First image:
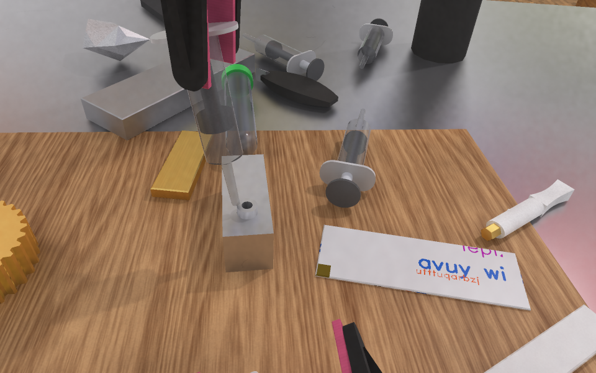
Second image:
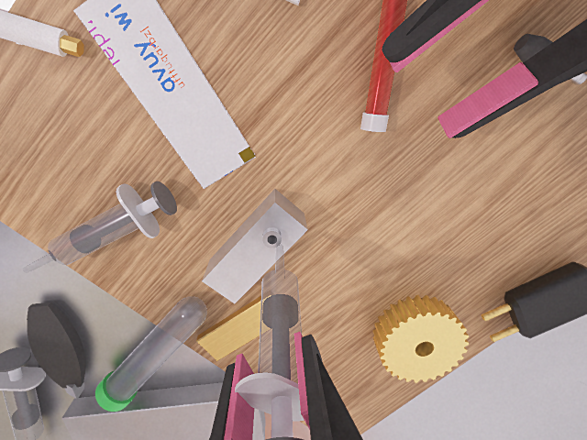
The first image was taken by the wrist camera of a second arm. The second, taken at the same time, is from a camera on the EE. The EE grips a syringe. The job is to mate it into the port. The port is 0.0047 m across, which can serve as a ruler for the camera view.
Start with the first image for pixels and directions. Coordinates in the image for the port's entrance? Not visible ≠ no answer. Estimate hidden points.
(247, 205)
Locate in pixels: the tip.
(236, 203)
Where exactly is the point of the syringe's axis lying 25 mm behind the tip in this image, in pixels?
(223, 151)
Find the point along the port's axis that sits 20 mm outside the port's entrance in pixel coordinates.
(245, 168)
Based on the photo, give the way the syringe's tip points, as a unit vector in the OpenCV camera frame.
[0.13, 0.85, 0.51]
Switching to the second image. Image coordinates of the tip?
(279, 246)
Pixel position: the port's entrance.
(272, 239)
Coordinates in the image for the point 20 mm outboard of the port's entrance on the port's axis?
(271, 260)
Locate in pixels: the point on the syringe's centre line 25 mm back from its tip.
(280, 285)
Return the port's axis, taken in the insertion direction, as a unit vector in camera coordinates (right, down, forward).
[-0.05, -0.37, 0.93]
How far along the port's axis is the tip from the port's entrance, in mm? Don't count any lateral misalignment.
1 mm
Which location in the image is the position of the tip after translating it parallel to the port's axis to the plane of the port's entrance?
(279, 245)
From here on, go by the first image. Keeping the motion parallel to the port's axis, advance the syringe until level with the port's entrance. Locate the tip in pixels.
(236, 205)
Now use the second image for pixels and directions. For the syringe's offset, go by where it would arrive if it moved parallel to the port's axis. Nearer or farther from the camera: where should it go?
nearer
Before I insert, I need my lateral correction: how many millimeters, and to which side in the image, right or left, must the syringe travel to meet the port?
4 mm, left
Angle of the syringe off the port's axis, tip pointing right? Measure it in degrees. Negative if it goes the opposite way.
0
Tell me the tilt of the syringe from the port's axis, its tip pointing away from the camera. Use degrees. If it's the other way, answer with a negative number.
-14
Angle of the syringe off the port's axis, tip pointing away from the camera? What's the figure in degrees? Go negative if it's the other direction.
-14
